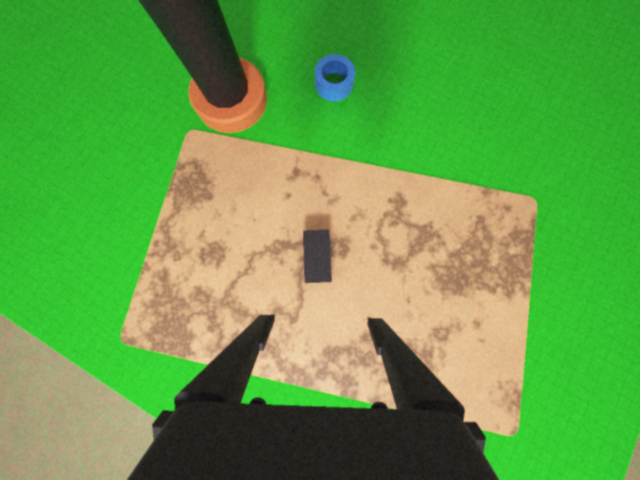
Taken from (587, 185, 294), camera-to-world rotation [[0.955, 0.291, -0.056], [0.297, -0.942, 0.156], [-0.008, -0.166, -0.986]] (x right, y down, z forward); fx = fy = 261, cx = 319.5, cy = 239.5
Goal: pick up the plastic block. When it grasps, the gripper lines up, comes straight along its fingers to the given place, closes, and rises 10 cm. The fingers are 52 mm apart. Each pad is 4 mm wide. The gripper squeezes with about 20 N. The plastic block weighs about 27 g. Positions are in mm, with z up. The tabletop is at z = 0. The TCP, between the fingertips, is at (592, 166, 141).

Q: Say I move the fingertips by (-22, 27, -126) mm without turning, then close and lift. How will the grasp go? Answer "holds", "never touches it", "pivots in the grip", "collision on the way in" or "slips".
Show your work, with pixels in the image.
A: Open fingertips: (284, 271) and (333, 272)
Their height above the table: 15 mm
Way in: clear.
The fingers overlap it by 5 mm from their tips.
Width at the pads: 28 mm
Once gripped, the pads press on it about 5° from head-on.
Weight: about 27 g
Center of mass: (317, 256)
The pads can hold that.
Answer: holds
